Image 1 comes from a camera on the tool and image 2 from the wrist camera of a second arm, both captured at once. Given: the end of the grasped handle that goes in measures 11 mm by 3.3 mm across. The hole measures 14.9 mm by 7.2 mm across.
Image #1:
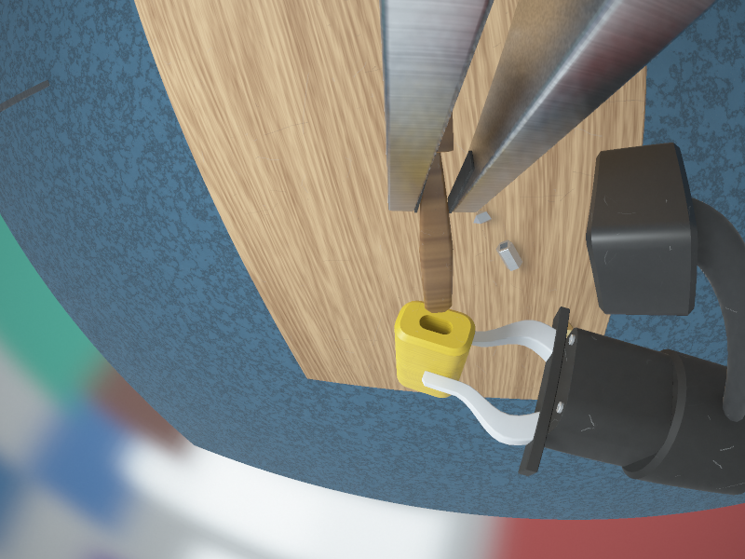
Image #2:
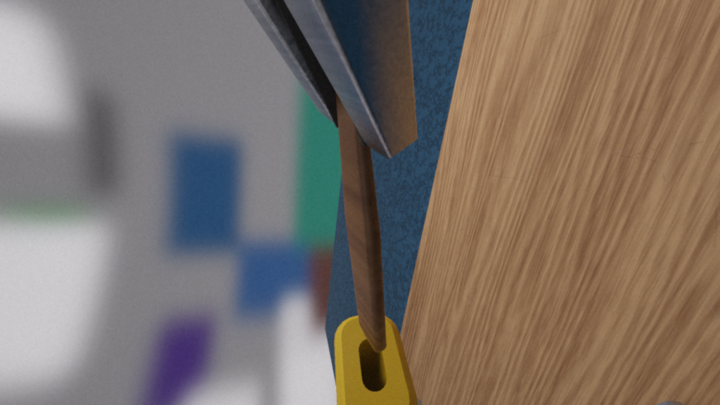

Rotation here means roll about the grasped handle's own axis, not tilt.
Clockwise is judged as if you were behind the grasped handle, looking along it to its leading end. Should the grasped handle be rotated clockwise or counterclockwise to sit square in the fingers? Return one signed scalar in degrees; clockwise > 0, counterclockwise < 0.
0

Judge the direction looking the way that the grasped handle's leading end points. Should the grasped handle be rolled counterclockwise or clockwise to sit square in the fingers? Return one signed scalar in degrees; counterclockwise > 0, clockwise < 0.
0
